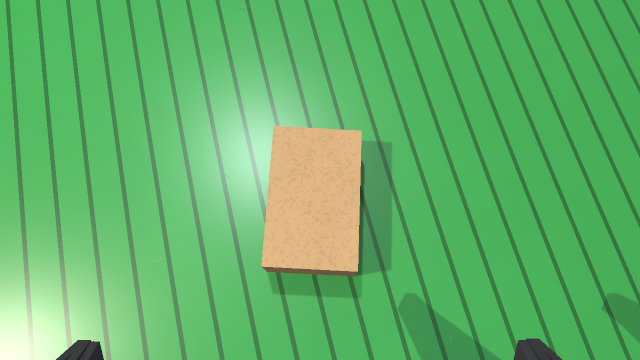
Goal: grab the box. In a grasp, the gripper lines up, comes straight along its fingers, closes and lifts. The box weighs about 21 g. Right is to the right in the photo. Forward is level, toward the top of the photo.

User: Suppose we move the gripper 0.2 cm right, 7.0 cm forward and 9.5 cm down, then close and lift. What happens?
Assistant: The fingers miss it, and close on air.

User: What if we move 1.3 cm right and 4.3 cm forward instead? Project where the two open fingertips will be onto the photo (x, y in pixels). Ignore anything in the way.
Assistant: (179, 167) and (542, 168)
